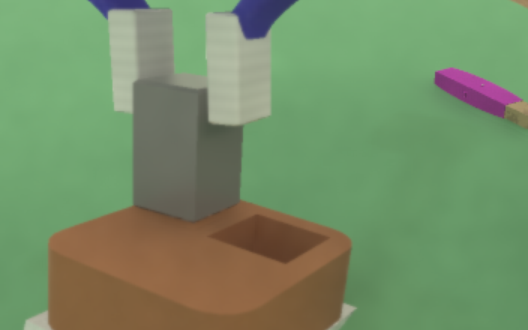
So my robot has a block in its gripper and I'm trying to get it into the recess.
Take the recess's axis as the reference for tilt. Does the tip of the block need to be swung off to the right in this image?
No.
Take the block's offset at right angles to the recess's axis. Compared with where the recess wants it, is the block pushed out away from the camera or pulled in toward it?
Pushed out
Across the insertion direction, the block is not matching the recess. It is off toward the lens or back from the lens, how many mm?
Back from the lens, 13.3 mm.
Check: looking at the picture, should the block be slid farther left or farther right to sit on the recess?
Farther right
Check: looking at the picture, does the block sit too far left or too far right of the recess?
Too far left
